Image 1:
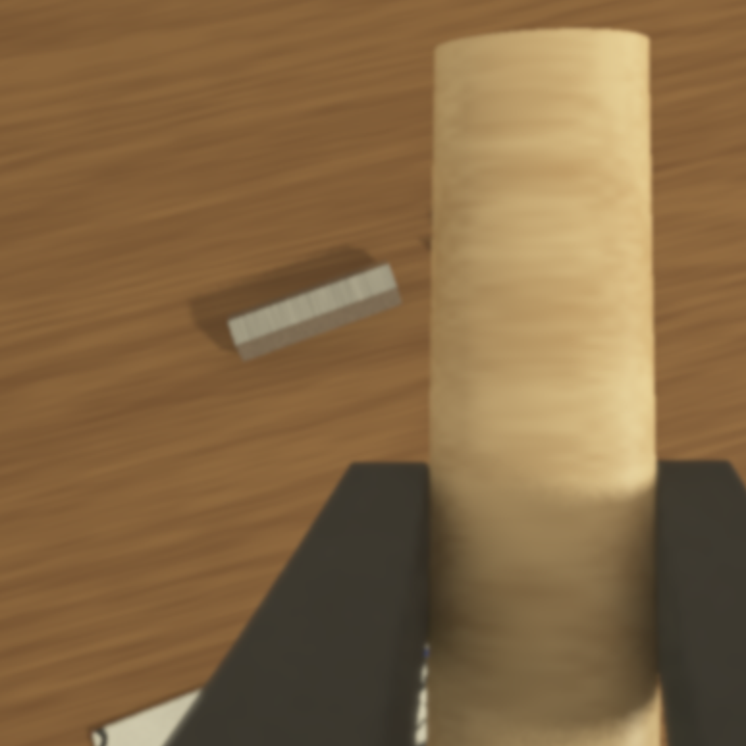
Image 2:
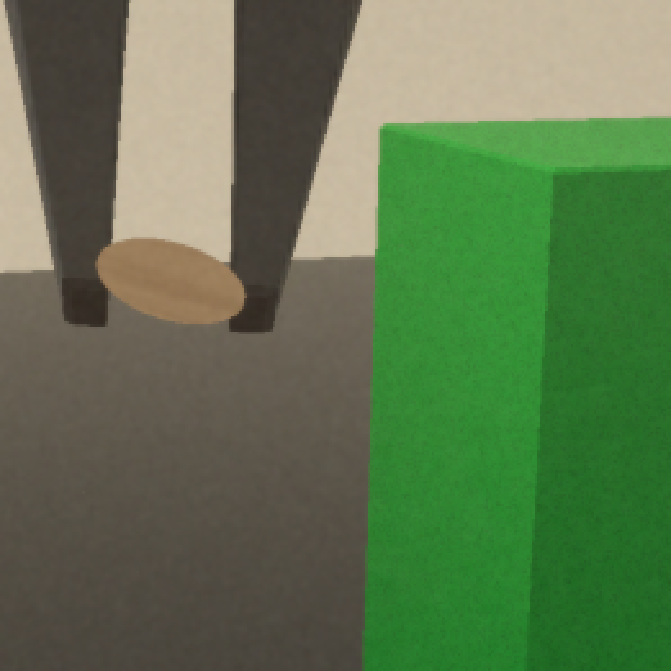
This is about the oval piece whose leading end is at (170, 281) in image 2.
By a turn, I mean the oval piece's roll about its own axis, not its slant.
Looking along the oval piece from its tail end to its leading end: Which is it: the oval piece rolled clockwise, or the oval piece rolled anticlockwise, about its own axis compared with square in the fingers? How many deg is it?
14° anticlockwise
